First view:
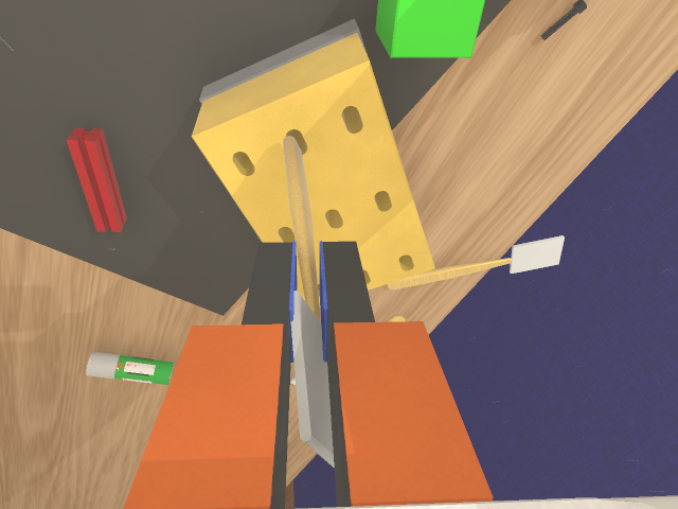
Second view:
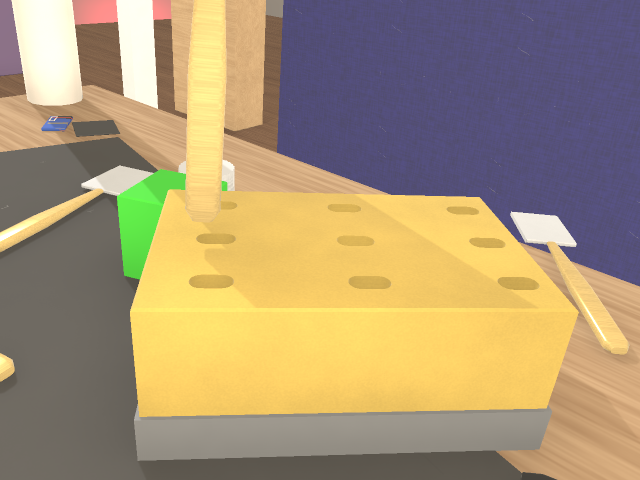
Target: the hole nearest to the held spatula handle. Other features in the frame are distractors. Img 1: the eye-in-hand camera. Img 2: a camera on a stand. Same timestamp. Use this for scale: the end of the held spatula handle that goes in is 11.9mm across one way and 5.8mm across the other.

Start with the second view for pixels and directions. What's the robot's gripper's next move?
Tilt the held spatula handle's tail end 2.6° left, pivoting on its leading end. Shift the held spatula handle 4.6 mm right. Then push it straight in.
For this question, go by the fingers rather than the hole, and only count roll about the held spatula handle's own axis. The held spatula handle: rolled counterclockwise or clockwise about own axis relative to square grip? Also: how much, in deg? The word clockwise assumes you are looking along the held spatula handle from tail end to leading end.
counterclockwise, 22.9°
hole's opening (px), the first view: [296, 142]
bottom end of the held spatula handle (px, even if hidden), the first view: [291, 142]
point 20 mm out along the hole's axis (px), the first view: [298, 164]
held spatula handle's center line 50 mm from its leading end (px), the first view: [300, 210]
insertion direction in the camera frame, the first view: [-0.08, -0.67, 0.74]
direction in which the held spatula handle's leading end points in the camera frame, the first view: [-0.12, -0.69, 0.72]
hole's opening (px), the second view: [216, 238]
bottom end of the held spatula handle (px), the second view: [202, 220]
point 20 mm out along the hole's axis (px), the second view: [215, 186]
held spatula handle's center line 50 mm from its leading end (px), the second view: [207, 74]
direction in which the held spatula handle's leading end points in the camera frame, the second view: [-0.11, 0.90, 0.42]
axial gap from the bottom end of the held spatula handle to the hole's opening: 7.6 mm
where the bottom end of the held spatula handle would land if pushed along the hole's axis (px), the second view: [202, 239]
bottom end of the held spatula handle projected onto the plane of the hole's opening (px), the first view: [291, 134]
